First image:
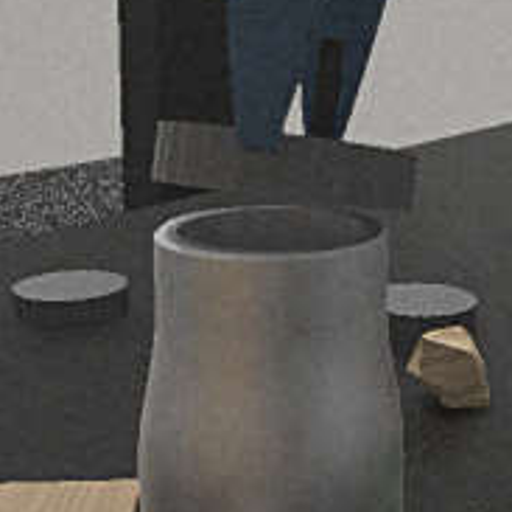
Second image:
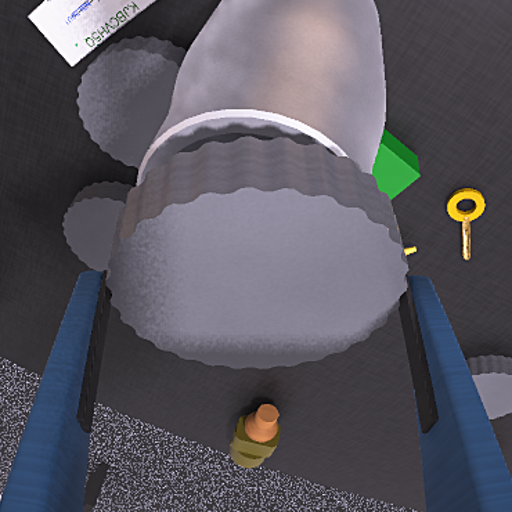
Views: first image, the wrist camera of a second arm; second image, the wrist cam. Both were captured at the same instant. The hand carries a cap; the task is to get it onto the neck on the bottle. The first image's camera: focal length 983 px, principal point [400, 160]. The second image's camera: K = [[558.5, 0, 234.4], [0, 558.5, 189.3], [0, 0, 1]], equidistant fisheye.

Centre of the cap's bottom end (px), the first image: [283, 195]
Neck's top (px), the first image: [272, 227]
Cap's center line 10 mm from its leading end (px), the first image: [289, 150]
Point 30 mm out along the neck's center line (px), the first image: [272, 89]
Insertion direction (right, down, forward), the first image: [-0.02, 0.99, 0.15]
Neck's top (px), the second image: [250, 217]
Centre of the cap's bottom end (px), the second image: [256, 247]
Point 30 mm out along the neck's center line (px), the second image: [219, 330]
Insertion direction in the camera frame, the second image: [0.19, -0.61, 0.77]
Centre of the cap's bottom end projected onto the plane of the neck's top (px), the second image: [261, 225]
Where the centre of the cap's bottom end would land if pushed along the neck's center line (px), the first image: [283, 225]
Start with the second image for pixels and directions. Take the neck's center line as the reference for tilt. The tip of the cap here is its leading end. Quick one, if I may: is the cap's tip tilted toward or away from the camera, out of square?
Toward
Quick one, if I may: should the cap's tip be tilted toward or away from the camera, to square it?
Away
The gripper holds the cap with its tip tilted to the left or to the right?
The tip is tilted to the left.
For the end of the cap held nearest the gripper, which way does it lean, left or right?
right
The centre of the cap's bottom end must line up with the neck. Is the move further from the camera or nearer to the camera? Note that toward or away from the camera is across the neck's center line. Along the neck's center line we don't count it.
Nearer
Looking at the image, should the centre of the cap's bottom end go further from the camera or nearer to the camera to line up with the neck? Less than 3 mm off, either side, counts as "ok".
ok
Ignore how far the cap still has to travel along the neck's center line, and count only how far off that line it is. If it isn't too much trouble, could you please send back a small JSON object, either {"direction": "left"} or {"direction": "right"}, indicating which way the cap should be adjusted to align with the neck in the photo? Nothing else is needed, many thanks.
{"direction": "left"}
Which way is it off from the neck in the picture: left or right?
Right
